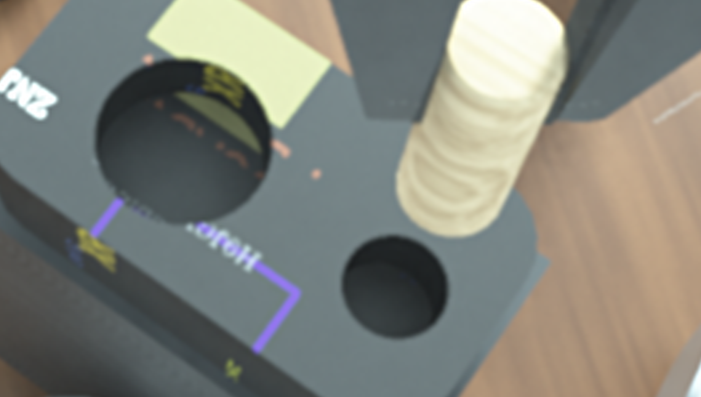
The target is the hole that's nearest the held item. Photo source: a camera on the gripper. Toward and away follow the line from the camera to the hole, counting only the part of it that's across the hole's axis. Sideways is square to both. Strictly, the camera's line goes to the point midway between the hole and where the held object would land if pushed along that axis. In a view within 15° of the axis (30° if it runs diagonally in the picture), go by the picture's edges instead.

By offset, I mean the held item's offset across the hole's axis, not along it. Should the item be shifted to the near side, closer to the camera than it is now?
Yes
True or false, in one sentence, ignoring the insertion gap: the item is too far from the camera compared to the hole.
True, it is too far from the camera.
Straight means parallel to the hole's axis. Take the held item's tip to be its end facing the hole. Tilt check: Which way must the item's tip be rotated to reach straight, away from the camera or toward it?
The tip must be rotated 2° away from the camera.
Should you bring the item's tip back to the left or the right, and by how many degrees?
The left, 3°
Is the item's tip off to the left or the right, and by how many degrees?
The right, 3°
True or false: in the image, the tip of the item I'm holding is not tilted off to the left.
True
